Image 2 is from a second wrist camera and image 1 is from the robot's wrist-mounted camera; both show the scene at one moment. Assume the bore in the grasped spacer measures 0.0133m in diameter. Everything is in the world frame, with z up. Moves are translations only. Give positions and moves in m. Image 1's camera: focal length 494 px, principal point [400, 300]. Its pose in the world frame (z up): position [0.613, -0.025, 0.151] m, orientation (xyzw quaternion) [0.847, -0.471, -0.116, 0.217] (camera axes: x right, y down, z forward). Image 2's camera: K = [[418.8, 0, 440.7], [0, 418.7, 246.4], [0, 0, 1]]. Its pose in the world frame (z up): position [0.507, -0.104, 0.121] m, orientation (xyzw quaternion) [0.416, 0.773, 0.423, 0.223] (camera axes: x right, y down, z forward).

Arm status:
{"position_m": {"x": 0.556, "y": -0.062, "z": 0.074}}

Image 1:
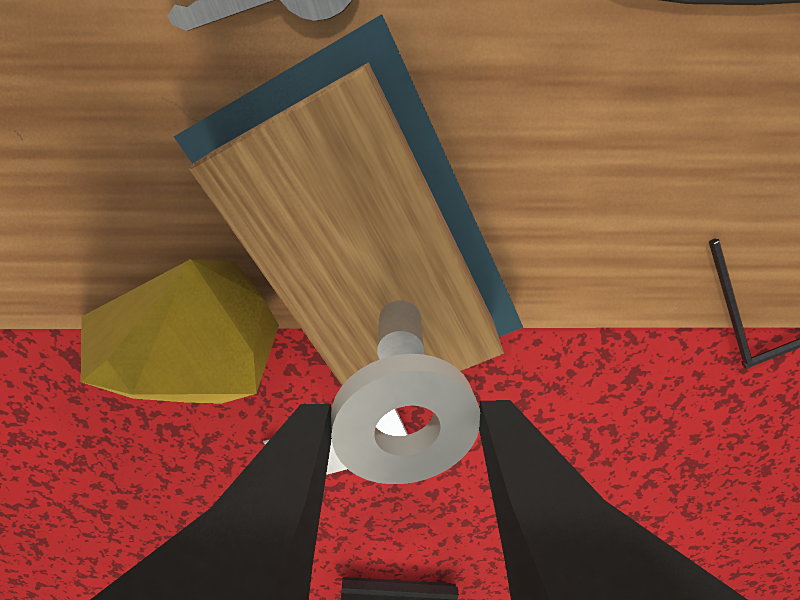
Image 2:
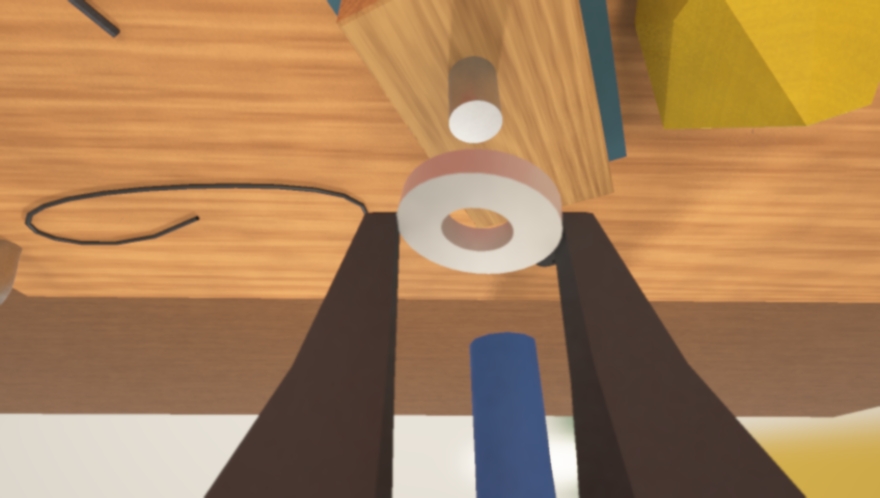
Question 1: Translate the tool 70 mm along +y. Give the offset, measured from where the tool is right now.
{"x": 0.000, "y": 0.070, "z": 0.000}
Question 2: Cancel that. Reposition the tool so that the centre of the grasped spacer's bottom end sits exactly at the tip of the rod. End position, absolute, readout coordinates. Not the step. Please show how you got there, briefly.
Now at {"x": 0.556, "y": -0.062, "z": 0.074}
Move by {"x": -0.001, "y": 0.000, "z": -0.023}
x: 0.556 - 0.001 = 0.555
y: -0.062 + 0.000 = -0.062
z: 0.074 - 0.023 = 0.051
Final answer: {"x": 0.555, "y": -0.062, "z": 0.051}
